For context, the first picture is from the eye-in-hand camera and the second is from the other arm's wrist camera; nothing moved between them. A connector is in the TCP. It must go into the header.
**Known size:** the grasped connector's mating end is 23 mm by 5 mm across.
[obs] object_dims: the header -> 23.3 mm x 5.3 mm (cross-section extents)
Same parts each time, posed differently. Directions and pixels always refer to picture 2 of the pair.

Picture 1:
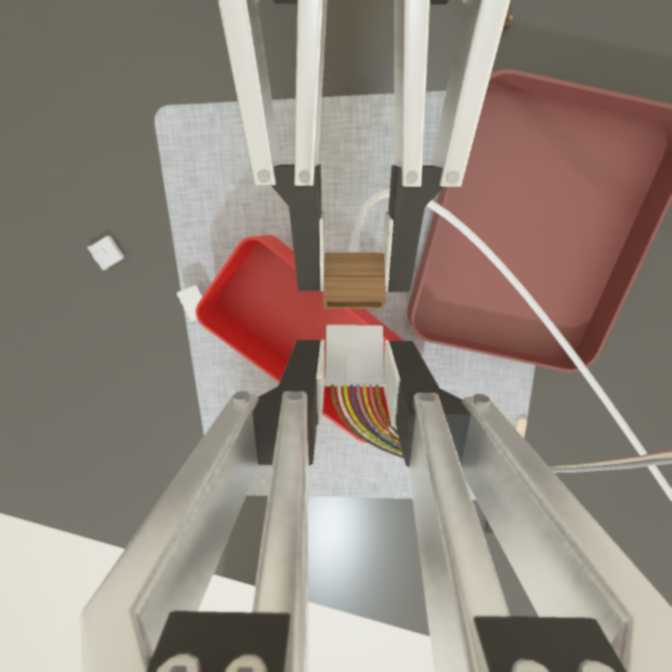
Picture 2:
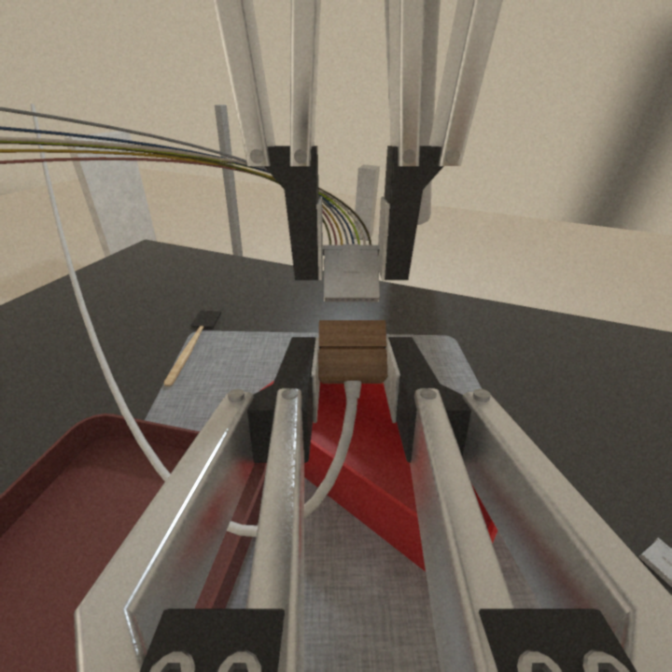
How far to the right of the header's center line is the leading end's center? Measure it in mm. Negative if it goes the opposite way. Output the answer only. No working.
0.0
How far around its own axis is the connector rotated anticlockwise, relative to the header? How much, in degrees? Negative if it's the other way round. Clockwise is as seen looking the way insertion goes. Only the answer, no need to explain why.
0.0
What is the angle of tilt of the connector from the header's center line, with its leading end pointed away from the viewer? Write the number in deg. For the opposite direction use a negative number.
0.0
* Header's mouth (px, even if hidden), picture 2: [351, 323]
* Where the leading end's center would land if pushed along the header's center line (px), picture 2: [351, 323]
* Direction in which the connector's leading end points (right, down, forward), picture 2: [0.00, 0.95, -0.30]

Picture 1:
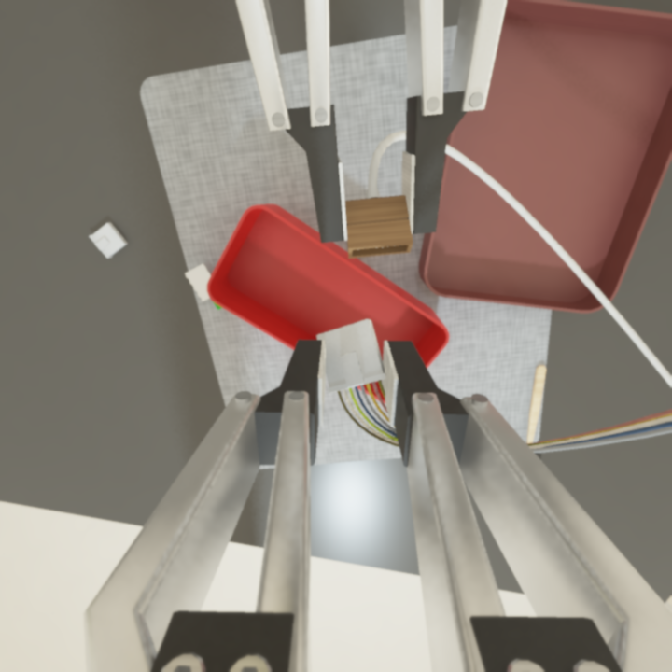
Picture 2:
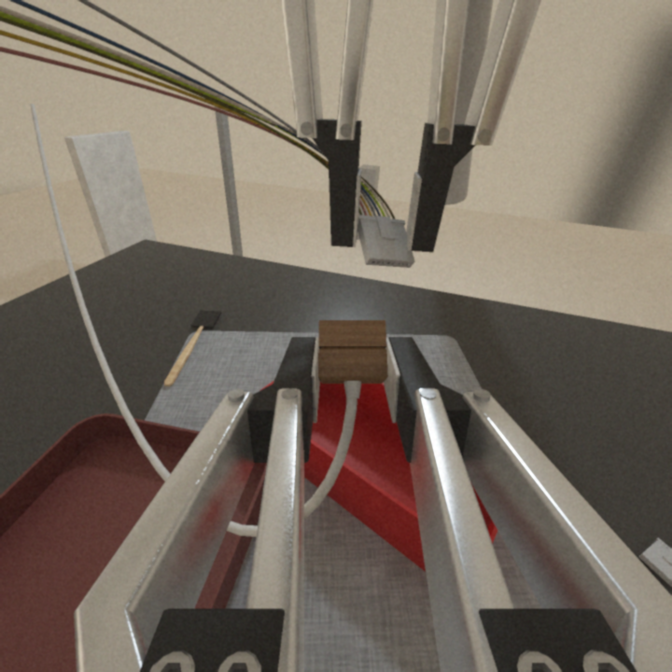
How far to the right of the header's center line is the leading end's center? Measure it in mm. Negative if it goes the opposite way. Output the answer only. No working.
17.4
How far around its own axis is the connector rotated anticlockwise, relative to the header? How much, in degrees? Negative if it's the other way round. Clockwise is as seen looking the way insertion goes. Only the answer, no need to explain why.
19.1
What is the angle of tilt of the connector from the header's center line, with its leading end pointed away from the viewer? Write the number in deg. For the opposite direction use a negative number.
-5.6
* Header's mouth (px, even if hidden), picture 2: [351, 323]
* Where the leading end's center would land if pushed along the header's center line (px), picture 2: [394, 328]
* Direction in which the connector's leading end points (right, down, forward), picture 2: [0.16, 0.90, -0.40]

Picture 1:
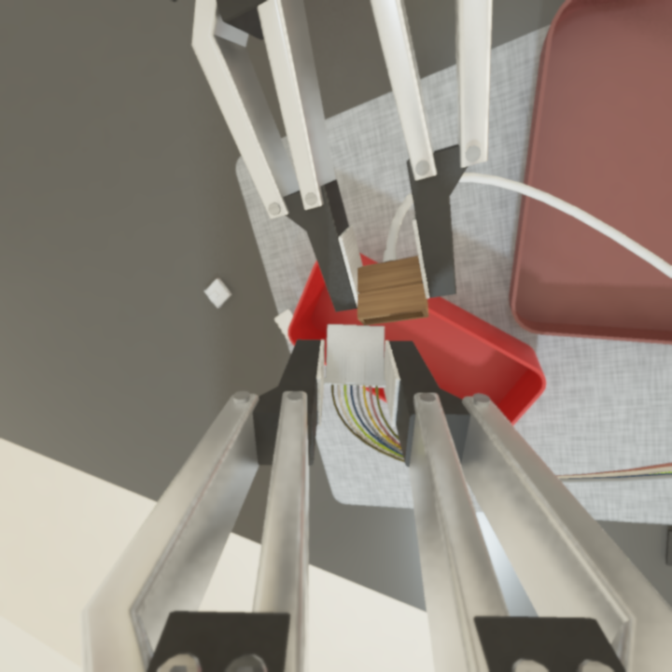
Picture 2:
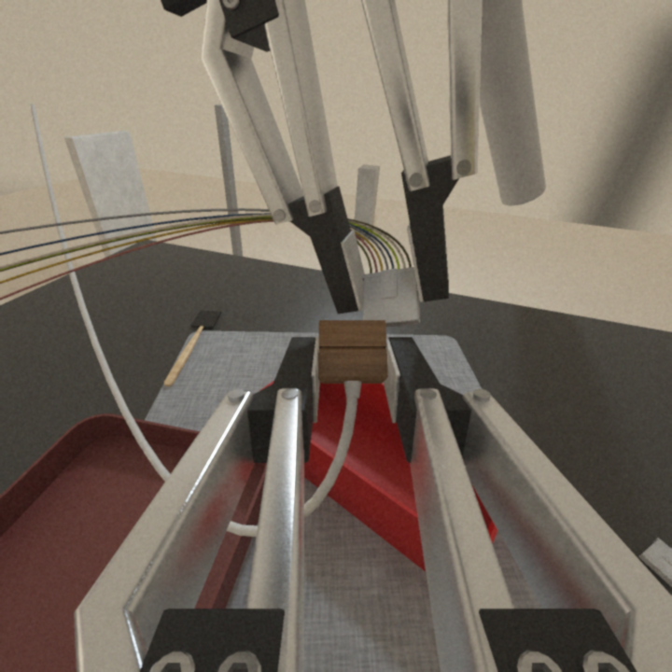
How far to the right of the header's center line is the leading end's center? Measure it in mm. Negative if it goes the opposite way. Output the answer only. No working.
16.0
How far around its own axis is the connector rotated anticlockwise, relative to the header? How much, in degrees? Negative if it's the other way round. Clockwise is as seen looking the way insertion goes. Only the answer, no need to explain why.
-21.6
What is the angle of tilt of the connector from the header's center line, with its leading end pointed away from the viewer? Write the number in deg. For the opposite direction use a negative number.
-2.6
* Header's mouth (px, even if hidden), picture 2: [351, 323]
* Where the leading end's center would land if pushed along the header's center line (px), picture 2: [391, 326]
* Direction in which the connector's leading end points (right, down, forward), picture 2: [-0.04, 0.94, -0.34]
